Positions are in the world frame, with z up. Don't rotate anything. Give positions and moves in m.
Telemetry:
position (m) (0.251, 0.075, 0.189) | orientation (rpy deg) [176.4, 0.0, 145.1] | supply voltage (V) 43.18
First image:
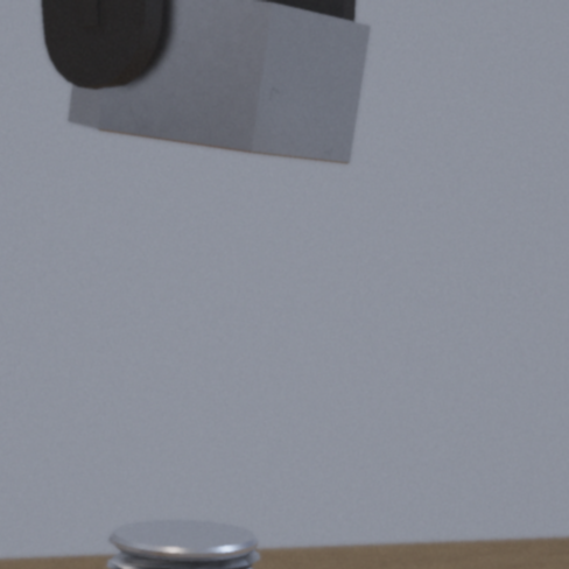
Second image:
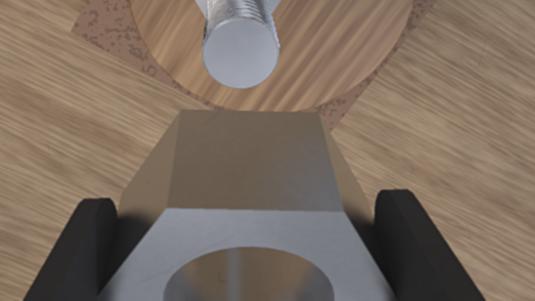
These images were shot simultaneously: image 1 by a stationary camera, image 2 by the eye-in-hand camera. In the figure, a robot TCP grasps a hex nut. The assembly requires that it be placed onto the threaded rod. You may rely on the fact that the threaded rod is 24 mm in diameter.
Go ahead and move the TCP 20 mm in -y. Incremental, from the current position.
(0.000, -0.020, 0.000)
